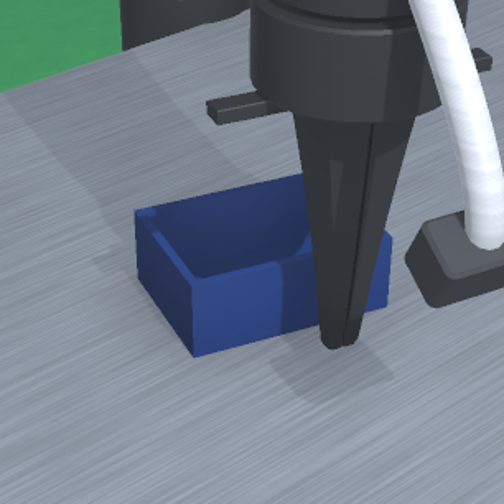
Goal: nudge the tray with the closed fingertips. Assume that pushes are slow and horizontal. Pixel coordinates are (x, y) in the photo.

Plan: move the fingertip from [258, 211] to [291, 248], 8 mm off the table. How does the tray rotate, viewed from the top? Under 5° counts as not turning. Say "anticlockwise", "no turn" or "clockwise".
clockwise
